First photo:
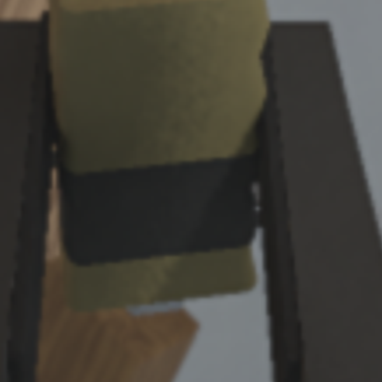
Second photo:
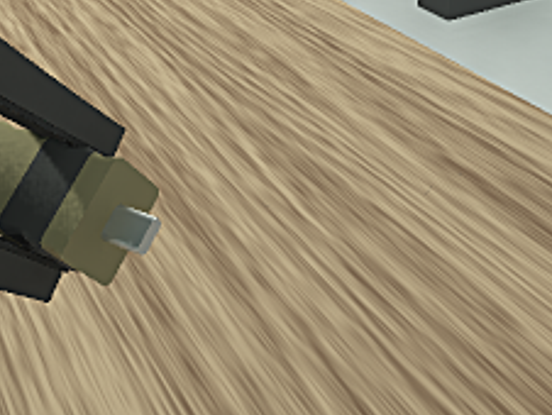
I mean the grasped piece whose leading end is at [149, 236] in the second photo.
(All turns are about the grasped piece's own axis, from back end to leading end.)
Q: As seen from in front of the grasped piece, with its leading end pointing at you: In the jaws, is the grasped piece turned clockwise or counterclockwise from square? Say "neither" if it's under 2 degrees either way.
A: clockwise
